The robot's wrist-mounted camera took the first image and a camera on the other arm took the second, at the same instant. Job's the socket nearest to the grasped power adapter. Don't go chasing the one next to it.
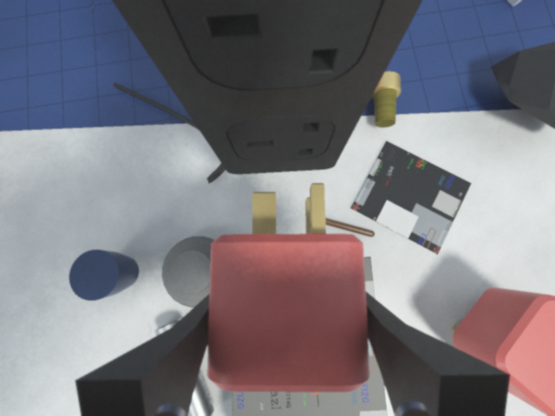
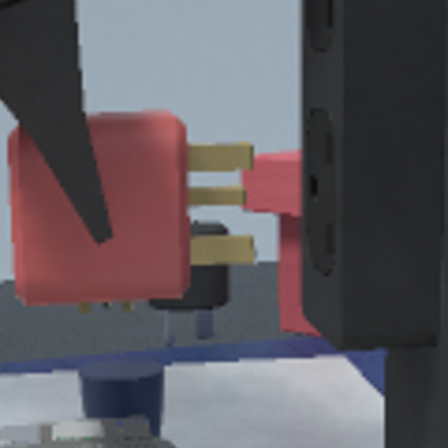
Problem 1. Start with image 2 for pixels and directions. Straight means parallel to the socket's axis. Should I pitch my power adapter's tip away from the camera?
Yes.
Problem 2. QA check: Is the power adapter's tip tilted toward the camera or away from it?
The tip is tilted 2.6° toward the camera.
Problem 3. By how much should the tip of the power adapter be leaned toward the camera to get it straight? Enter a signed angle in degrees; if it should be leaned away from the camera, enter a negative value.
-2.6°
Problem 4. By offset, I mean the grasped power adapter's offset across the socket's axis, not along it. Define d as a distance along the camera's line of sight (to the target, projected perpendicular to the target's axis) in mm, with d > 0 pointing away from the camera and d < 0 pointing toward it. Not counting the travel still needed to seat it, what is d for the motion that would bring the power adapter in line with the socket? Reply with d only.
0.7
